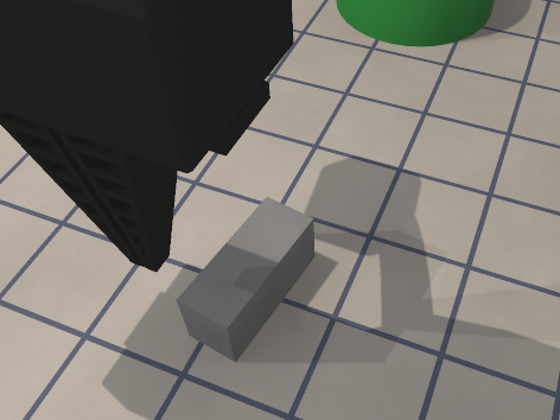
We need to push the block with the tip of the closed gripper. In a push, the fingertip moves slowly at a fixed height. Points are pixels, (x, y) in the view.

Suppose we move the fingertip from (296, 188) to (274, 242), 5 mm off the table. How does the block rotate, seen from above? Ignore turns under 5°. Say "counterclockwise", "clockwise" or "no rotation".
no rotation
